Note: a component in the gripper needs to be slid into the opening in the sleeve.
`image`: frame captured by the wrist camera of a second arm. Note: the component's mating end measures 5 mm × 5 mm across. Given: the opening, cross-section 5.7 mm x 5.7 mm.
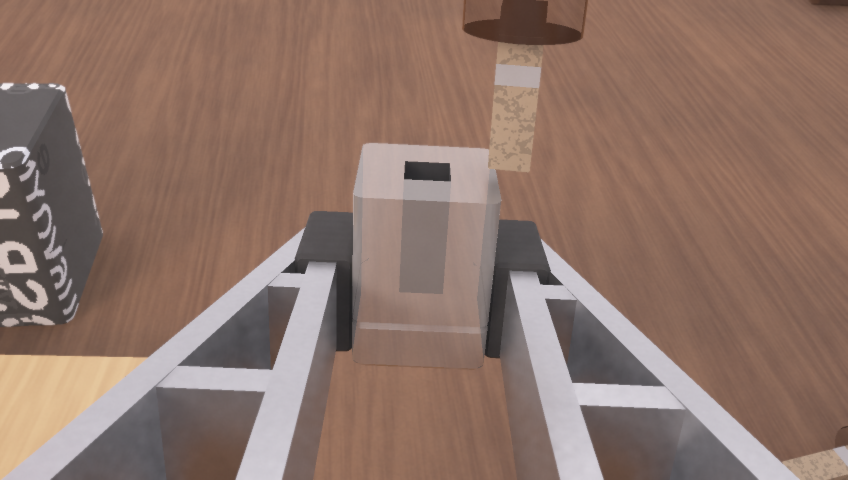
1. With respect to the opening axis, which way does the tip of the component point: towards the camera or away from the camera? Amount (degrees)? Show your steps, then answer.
If it were straight, the component would be seen about 68° from end-on
It's seen about 67° from end-on
Its tail end leans 68 - 67 = 1° towards the camera, so its tip points away from the camera
Answer: away, 1 degree
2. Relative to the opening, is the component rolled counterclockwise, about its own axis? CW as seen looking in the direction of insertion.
no
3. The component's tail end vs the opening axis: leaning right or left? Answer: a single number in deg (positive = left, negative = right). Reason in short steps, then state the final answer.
Tip at (509, 162)
10 mm back along its center line: (517, 83)
If it were straight, that would be at (518, 83)
The difference has a component of 1.2 px left
At about 8.65 px/mm, that's 1.2 / 8.65 = 0.1 mm
Its tail end leans asin(0.1 / 10) = 1° that way, so its tip points right
Answer: 1
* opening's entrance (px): (427, 171)
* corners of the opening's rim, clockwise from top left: (405, 161), (449, 163), (451, 181), (403, 179)
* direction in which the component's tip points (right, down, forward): [-0.04, 0.88, 0.48]
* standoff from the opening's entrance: 1.7 mm
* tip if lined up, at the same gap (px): (428, 157)
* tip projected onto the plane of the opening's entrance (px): (508, 175)
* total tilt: 1 degree
